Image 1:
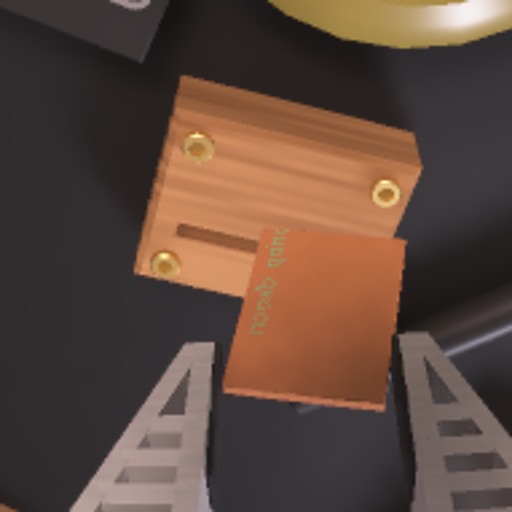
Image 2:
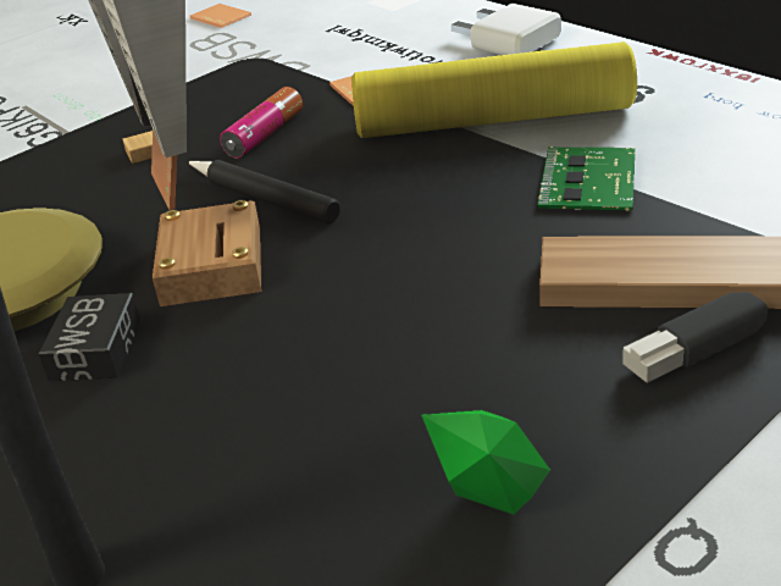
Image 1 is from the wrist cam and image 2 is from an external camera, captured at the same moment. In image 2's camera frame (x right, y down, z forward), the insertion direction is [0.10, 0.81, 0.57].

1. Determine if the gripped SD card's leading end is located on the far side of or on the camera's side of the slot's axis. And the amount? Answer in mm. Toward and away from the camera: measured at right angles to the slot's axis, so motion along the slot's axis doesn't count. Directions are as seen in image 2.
Far side, 14 mm

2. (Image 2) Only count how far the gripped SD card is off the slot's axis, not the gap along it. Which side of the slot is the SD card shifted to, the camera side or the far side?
The far side, 14 mm.

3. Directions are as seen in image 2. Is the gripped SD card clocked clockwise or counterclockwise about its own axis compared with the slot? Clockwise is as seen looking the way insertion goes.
Counterclockwise

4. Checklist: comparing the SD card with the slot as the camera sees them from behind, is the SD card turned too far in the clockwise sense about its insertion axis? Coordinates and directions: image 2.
No

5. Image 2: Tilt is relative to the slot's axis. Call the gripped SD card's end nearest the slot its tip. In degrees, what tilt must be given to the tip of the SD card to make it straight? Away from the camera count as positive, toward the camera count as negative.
-9°

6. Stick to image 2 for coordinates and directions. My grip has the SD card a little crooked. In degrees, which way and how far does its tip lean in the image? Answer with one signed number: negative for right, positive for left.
13°

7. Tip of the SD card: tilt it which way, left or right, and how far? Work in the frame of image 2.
13° to the right

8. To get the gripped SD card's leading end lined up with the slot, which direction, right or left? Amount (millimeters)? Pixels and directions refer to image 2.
Right, 16 mm
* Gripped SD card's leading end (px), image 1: [334, 236]
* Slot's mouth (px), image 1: [240, 244]
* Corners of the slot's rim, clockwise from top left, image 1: [178, 223], [305, 252], [300, 264], [174, 236]
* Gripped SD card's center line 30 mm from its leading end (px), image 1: [304, 387]
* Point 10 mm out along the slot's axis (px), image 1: [238, 277]
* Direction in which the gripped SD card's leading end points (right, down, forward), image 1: [0.23, -0.70, 0.68]
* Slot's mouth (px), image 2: [219, 239]
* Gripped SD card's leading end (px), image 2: [162, 191]
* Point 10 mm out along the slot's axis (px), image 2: [214, 217]
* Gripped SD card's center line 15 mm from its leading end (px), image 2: [164, 158]
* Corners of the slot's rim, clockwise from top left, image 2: [216, 223], [223, 222], [222, 256], [214, 257]
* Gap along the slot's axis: 18 mm
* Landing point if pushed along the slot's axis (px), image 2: [172, 230]
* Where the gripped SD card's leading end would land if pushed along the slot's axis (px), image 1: [328, 179]

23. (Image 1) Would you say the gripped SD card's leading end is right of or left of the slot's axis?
Right

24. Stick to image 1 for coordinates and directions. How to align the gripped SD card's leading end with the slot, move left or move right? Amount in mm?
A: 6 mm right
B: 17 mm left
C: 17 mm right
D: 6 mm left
B
